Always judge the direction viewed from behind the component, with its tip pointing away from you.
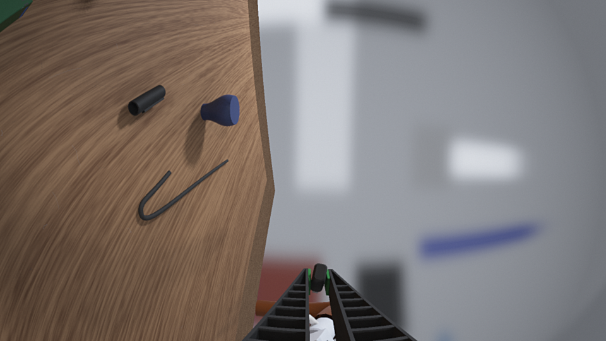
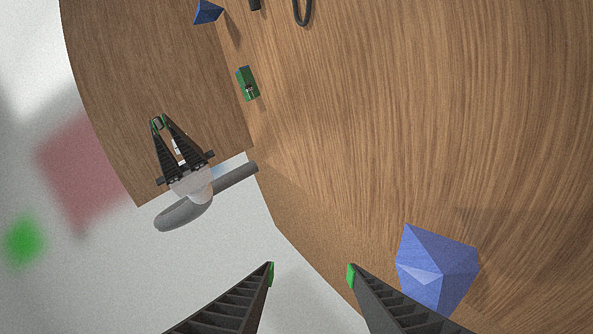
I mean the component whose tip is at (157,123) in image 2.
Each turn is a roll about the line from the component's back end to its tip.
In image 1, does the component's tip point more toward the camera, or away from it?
Away
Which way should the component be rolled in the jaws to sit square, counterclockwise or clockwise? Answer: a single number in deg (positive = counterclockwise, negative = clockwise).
10
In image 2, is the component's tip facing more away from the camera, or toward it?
Toward
